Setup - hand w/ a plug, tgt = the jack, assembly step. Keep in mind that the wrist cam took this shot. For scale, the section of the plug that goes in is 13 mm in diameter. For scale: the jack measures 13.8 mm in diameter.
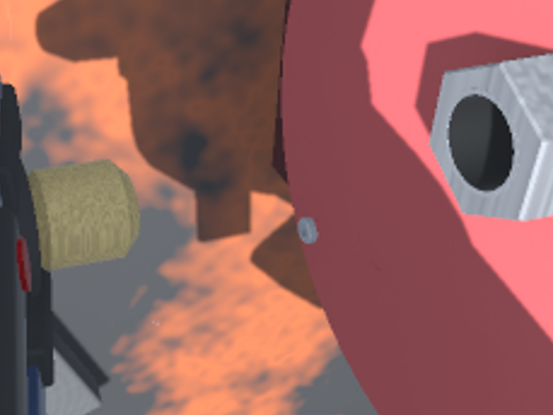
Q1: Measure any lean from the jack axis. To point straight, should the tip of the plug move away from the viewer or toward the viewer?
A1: toward

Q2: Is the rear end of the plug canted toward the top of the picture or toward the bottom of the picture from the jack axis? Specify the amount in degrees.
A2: up, 1 degree
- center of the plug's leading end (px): (128, 206)
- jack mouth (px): (479, 143)
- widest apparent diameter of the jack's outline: 98 px
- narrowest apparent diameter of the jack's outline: 64 px
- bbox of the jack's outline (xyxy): [448, 94, 514, 191]
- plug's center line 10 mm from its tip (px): (54, 218)
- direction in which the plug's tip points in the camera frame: [0.96, -0.15, 0.22]
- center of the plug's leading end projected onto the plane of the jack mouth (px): (480, 142)
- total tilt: 6 degrees
